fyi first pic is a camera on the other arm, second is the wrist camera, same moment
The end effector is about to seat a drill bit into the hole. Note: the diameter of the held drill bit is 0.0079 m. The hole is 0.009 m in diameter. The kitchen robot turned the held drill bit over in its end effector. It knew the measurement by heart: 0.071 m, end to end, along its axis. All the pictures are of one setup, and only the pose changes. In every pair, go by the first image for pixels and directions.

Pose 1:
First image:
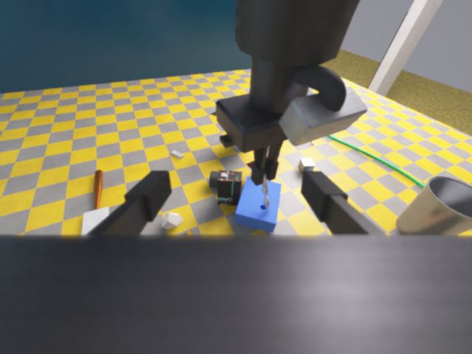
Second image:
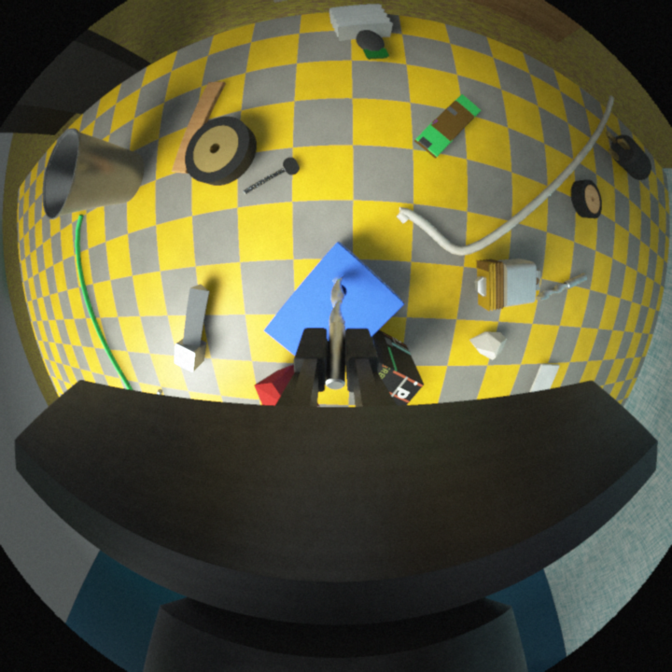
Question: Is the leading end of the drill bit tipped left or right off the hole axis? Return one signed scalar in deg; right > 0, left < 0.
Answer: +19
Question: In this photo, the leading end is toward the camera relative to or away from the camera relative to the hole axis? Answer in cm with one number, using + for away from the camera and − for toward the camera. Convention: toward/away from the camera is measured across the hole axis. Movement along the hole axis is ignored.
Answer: -0.6
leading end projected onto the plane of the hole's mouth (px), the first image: (266, 211)

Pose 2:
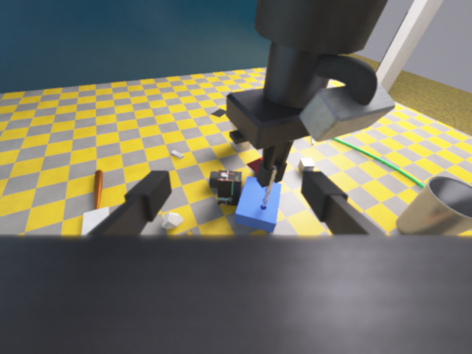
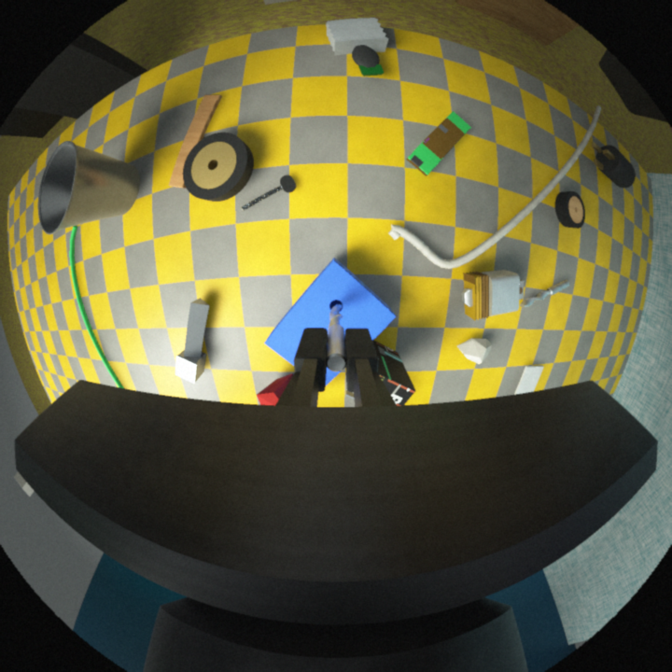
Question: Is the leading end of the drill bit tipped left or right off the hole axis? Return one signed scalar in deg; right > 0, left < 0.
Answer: 0
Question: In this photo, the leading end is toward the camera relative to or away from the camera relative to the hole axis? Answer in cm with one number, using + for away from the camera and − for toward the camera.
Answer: 0.0
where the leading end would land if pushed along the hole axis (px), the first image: (263, 207)
